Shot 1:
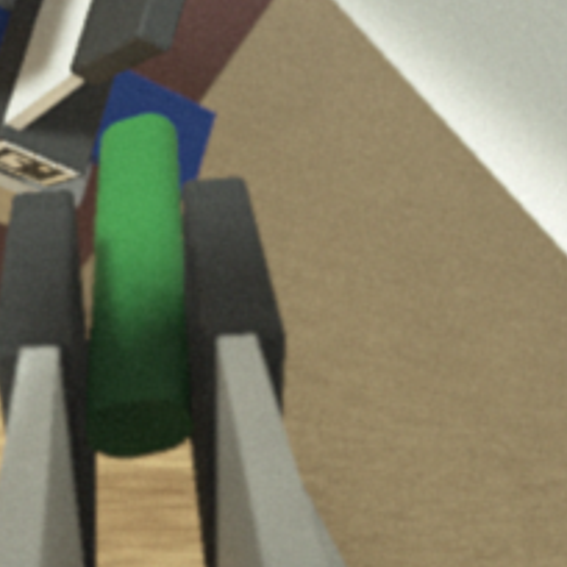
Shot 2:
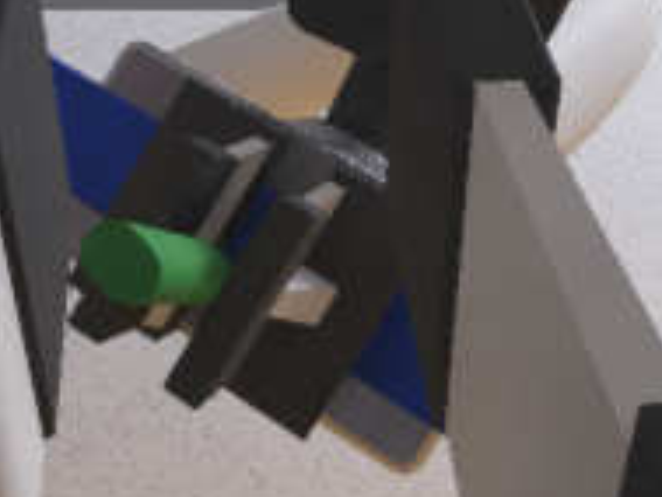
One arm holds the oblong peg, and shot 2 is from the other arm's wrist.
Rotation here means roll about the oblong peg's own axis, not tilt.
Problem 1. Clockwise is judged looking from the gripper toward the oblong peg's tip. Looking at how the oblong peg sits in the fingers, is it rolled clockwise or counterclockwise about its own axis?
Counterclockwise
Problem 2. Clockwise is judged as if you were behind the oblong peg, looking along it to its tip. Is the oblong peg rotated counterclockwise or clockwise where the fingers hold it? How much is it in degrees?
15° counterclockwise
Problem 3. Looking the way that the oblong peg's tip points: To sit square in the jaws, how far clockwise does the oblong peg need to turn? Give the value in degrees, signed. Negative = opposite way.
15
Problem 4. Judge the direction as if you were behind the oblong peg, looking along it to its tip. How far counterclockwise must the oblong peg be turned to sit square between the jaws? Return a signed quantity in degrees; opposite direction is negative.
-15
